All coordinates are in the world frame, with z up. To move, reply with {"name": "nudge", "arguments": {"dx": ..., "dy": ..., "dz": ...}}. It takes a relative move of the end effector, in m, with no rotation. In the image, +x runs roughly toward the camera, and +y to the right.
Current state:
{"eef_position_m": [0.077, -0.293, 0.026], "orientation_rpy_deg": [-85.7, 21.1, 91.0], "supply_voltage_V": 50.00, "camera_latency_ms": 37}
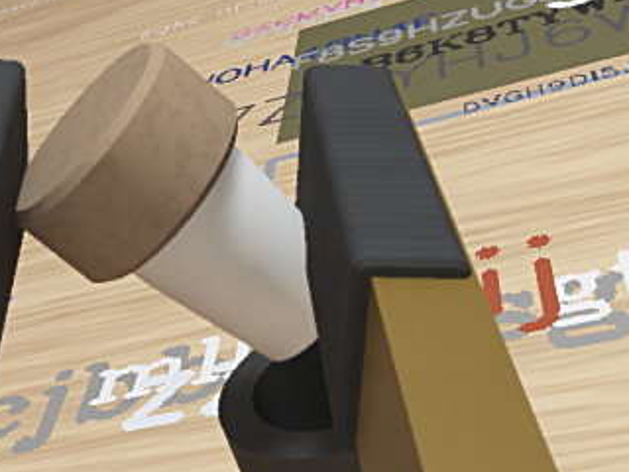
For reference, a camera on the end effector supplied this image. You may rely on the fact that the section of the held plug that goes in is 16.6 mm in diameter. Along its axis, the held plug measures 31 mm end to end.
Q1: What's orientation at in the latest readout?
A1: [-85.7, 21.1, 91.0]
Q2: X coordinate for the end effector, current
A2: 0.077
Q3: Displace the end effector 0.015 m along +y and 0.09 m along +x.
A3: {"name": "nudge", "arguments": {"dx": 0.090, "dy": 0.015, "dz": 0.000}}
